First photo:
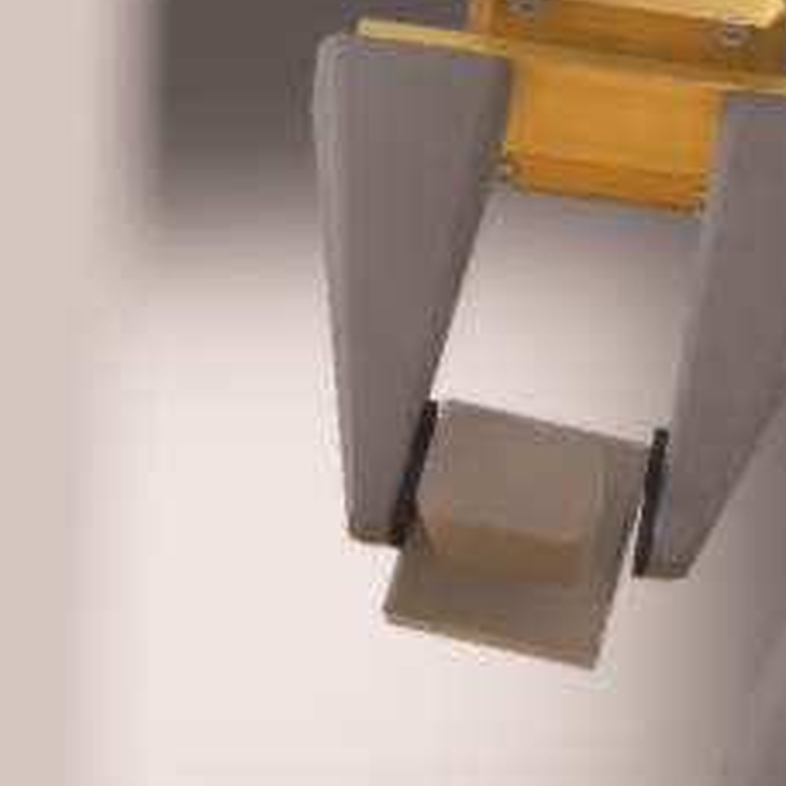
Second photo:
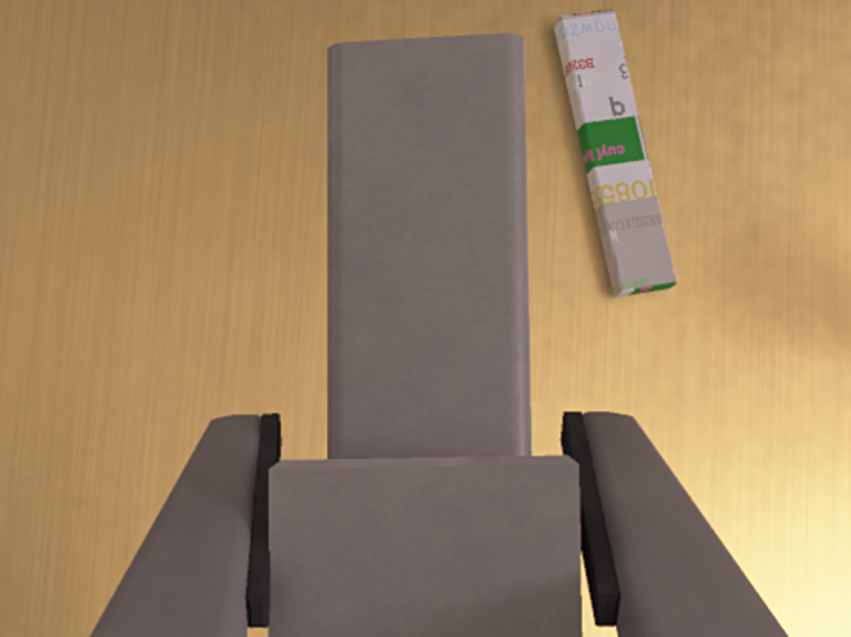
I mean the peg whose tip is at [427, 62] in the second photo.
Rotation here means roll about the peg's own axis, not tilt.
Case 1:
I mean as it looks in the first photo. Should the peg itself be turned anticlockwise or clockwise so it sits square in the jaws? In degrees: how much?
6° anticlockwise
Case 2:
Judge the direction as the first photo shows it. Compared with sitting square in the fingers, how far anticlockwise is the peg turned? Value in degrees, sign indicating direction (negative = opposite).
-6
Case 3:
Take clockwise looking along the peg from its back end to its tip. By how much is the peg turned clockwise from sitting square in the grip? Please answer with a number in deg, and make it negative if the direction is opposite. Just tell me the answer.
-6
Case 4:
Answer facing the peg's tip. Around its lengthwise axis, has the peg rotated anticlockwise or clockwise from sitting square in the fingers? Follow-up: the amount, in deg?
6° clockwise
